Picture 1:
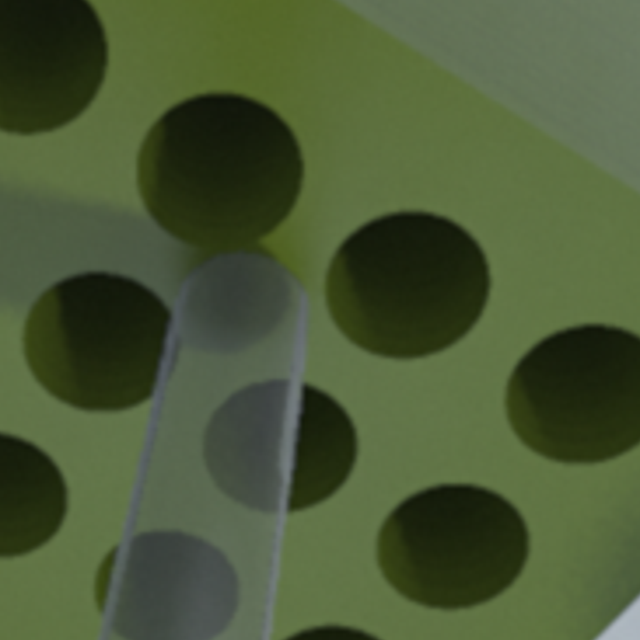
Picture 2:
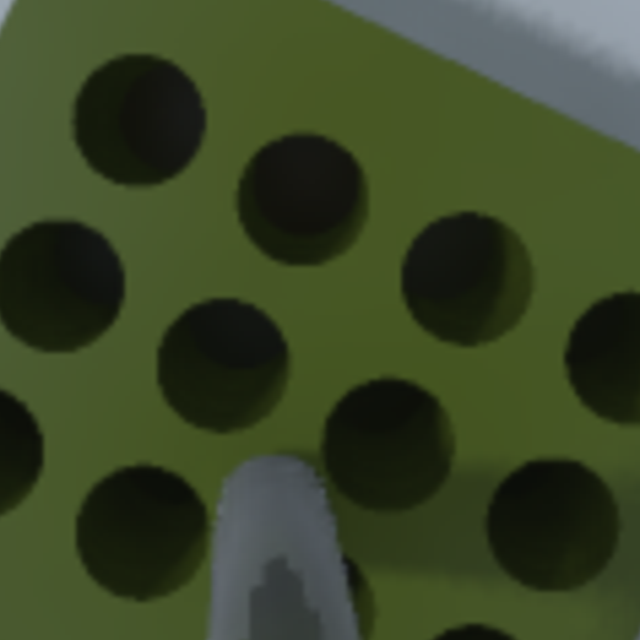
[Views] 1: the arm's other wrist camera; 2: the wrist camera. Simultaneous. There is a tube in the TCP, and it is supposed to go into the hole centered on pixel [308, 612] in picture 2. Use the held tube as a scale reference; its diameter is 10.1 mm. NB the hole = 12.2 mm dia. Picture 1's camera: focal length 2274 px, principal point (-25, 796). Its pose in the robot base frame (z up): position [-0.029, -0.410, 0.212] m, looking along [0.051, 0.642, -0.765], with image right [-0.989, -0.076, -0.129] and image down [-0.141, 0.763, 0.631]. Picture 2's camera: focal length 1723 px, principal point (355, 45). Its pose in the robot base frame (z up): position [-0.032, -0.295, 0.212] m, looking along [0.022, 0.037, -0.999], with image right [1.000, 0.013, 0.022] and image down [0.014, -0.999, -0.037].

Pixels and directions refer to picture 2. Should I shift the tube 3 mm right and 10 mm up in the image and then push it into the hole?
Not yet. That move goes the wrong way. Tilt the tube's rear end 2° left, pivoting on its tip. Move the tube 3 mm right and 10 mm down in the image. Then slide it straight in.
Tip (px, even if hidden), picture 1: (242, 309)
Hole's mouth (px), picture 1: (219, 172)
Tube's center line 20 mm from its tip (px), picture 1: (218, 444)
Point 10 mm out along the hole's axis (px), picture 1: (212, 233)
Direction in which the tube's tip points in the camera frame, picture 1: [0.17, -0.62, 0.76]
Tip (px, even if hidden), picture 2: (273, 508)
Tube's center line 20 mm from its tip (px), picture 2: (277, 568)
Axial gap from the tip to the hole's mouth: 2 mm
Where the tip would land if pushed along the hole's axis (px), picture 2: (273, 504)
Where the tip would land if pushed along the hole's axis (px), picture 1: (243, 298)

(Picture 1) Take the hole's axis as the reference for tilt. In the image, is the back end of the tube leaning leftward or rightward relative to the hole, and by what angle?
Leftward, 2°

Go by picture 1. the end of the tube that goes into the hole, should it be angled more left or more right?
left
